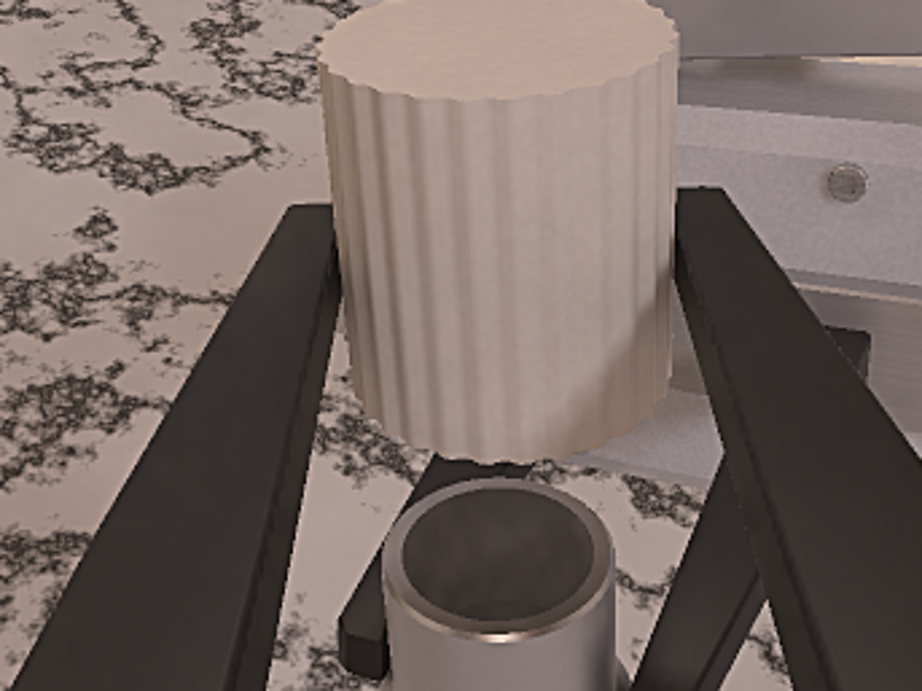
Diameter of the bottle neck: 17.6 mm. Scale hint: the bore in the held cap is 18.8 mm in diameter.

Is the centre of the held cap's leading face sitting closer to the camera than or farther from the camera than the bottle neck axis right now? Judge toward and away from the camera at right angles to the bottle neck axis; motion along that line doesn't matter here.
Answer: farther

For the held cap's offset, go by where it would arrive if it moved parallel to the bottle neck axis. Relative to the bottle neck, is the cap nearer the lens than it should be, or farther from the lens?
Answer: Farther

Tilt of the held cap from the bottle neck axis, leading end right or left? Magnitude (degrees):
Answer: 0°

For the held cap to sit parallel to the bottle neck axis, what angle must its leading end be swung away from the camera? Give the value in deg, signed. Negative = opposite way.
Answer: 0

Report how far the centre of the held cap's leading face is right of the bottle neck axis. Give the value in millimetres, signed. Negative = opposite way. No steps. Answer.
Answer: 1.7

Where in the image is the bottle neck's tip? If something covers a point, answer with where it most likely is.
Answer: [497, 549]

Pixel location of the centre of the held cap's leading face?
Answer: [510, 364]

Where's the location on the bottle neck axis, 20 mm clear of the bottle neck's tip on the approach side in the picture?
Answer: [485, 321]

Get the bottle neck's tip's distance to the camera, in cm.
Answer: 9.8 cm

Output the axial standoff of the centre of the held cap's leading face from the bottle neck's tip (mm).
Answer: 10.7 mm

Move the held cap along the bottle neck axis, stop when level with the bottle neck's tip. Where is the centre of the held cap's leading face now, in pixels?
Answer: [515, 475]

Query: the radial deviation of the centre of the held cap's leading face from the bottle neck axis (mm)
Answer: 8.8 mm
